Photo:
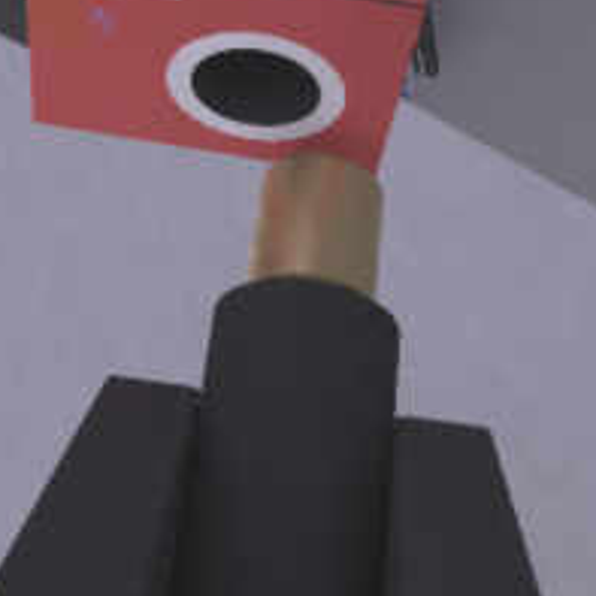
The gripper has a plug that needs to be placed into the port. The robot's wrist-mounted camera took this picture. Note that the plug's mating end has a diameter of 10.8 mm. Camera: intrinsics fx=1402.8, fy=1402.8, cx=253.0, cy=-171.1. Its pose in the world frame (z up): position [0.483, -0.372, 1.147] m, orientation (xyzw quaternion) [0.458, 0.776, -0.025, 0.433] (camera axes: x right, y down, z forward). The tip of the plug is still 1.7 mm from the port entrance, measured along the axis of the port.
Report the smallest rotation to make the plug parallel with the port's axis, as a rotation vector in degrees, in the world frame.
[0, 0, 0]
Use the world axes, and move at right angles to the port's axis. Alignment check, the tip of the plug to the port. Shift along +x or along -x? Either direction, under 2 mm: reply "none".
-x
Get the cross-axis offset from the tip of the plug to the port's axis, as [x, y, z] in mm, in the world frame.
[-7.9, -5.9, 5.5]
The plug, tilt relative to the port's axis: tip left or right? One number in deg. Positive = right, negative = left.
0
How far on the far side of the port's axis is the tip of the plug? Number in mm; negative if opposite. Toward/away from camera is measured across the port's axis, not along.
9
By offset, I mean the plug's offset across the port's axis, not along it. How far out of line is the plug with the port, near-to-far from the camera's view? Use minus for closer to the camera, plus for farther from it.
+9 mm
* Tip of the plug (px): (323, 174)
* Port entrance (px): (255, 88)
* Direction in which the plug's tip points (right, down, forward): [0.14, -0.70, 0.70]
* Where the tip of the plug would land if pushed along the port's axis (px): (325, 157)
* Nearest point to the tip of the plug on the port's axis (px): (252, 105)
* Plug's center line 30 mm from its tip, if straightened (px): (284, 530)
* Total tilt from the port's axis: 1°
